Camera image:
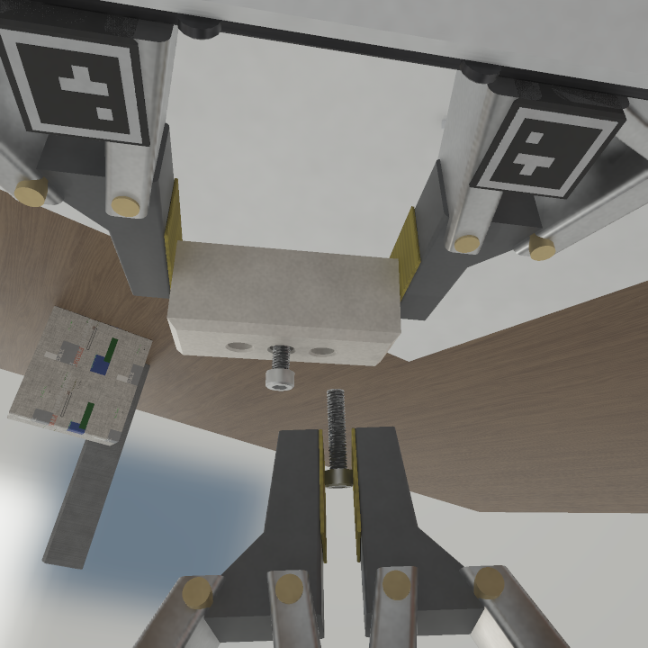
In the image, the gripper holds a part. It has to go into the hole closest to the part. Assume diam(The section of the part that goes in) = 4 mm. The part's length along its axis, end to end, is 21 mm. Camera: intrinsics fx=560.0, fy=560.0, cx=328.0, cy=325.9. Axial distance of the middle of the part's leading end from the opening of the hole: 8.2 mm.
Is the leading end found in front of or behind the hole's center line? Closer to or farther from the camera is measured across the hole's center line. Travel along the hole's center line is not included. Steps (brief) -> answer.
Leading end at x=335, y=390, hole at x=322, y=352
Gap along the axis ≈ 8.2 mm
Pushed straight in, it lands at x=335, y=356
Its miss has a component of 3.3 px away from the viewer
Scale that way ≈ 1.47 px/mm
Offset = 3.3 / 1.47 = 2.2 mm
Answer: Behind
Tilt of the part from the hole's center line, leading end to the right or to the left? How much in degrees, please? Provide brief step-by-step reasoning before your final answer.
Leading end at x=335, y=390
20 mm back along its center line: x=338, y=483
If it were straight, that would be at x=334, y=483
The difference has a component of 4.3 px to the right
At about 4.79 px/mm, that's 4.3 / 4.79 = 0.9 mm
Its rear end leans asin(0.9 / 20) = 3° that way, so its leading end points to the left
Answer: Left, 3 degrees
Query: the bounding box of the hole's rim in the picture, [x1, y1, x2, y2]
[310, 348, 334, 356]
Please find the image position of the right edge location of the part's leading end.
x=344, y=390
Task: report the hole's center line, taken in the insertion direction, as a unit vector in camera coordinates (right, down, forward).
[0.01, -0.93, 0.38]
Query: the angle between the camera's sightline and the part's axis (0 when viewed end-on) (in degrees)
74 degrees
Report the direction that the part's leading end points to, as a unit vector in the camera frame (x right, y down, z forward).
[-0.03, -0.92, 0.38]
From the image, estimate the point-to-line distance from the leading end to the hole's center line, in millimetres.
3.8 mm
